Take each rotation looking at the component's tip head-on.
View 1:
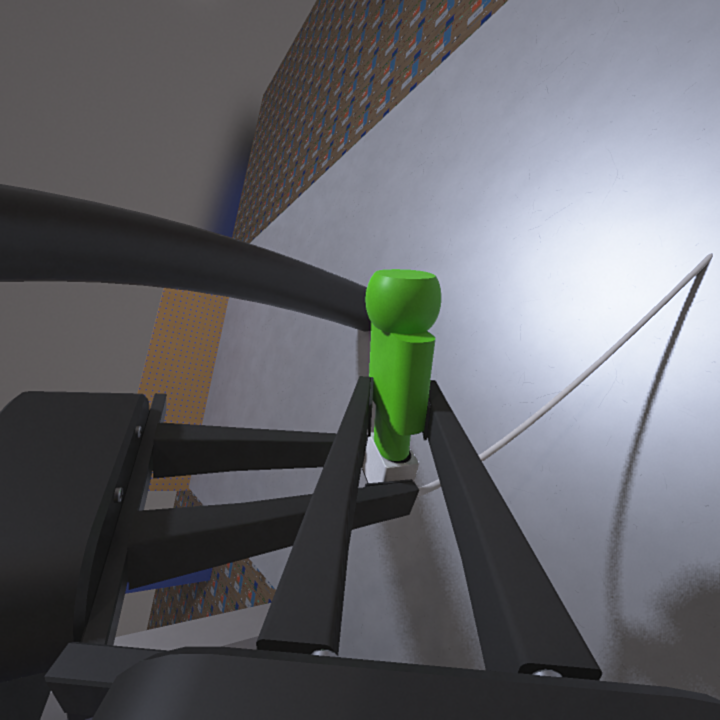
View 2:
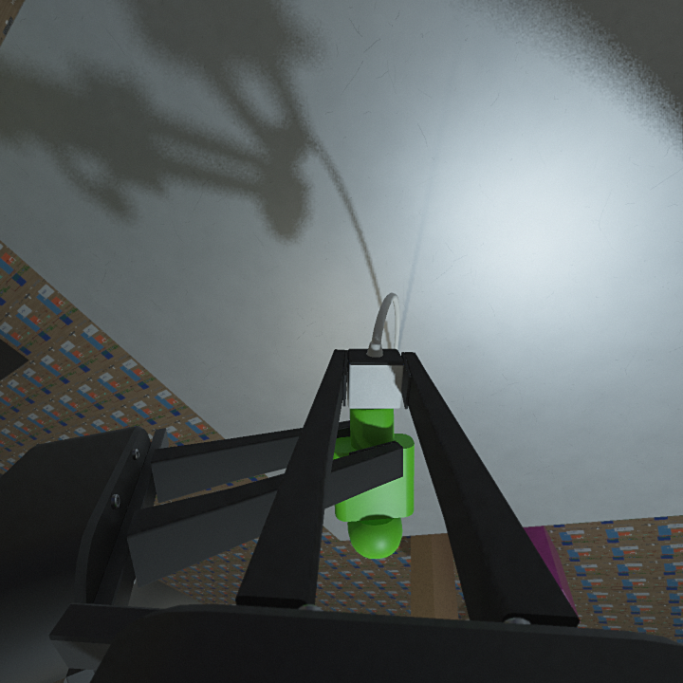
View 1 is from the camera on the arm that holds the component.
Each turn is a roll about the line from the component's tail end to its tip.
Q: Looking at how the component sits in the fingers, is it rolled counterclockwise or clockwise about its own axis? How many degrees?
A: 18 degrees clockwise
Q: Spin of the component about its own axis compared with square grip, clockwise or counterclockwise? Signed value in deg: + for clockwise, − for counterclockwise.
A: 18
